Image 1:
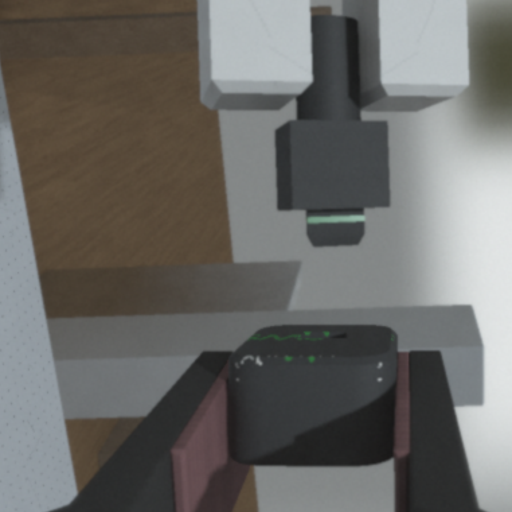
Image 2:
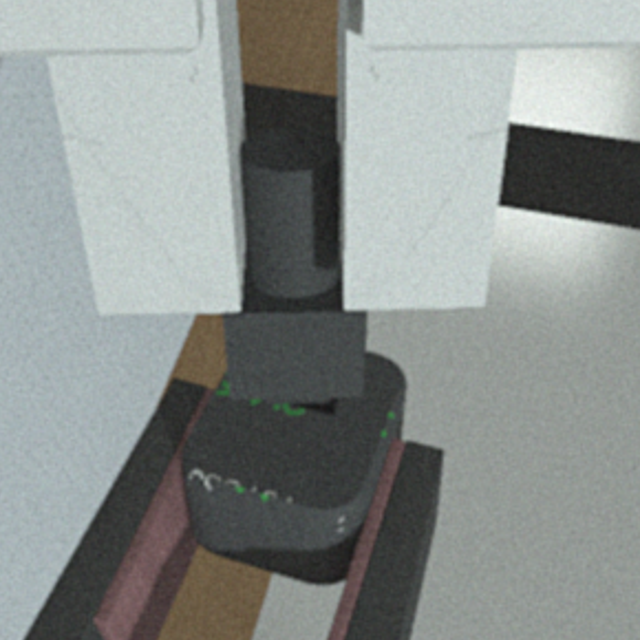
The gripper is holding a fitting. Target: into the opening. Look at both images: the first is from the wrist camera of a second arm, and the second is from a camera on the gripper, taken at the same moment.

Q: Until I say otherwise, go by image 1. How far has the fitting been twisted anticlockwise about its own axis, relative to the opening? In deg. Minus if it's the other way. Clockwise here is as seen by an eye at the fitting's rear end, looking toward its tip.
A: 20

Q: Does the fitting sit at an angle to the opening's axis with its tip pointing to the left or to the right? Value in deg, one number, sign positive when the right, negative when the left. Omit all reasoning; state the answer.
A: 1

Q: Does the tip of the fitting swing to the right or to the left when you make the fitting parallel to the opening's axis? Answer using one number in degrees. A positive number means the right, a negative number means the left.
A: -1

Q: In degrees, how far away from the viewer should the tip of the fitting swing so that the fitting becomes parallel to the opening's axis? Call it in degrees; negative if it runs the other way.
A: 1

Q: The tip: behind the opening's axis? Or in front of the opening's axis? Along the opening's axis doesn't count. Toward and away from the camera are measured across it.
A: In front

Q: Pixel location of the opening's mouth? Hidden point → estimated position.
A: (323, 335)

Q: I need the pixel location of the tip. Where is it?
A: (333, 245)

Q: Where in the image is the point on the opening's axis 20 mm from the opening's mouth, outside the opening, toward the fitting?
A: (321, 218)

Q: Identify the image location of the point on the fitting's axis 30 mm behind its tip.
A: (326, 49)

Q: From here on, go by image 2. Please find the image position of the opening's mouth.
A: (309, 394)

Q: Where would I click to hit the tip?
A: (297, 390)

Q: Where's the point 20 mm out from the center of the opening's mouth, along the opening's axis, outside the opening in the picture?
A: (309, 289)

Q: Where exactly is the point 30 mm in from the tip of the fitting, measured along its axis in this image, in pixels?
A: (291, 184)

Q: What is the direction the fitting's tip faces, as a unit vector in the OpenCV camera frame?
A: [0.00, 0.79, 0.62]

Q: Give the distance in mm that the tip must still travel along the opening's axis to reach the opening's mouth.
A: 16.2 mm

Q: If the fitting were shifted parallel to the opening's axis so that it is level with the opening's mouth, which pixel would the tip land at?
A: (298, 474)

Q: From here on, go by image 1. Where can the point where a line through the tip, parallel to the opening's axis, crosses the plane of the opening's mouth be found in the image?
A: (334, 351)

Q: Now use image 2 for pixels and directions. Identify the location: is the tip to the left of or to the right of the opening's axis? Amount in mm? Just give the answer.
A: Left, 1.5 mm
